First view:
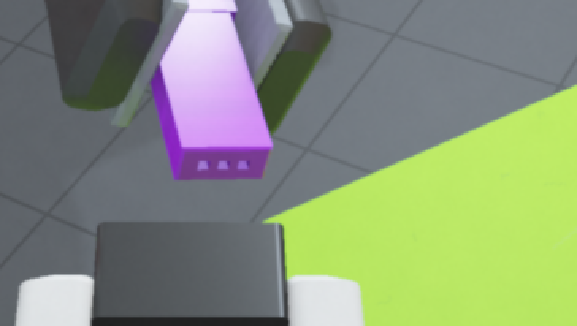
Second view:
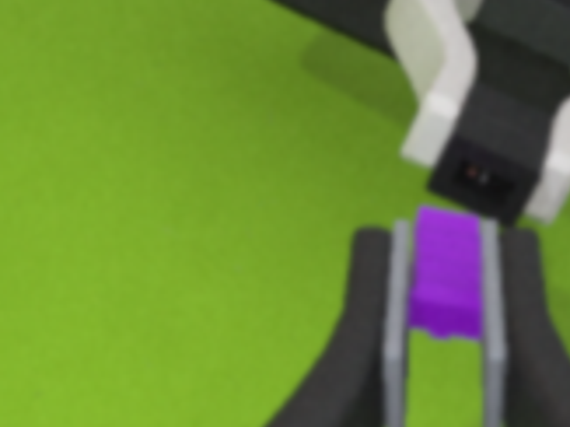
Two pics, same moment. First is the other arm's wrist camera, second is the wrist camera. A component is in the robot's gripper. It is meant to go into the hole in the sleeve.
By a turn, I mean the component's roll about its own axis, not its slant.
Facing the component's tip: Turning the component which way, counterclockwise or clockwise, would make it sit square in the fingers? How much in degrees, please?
clockwise, 13.0°
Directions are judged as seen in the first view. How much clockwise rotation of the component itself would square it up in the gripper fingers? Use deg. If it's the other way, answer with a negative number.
13.0
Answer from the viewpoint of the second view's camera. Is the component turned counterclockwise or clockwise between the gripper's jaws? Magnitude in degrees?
clockwise, 13.0°
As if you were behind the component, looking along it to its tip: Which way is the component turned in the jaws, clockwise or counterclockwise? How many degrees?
clockwise, 13.0°
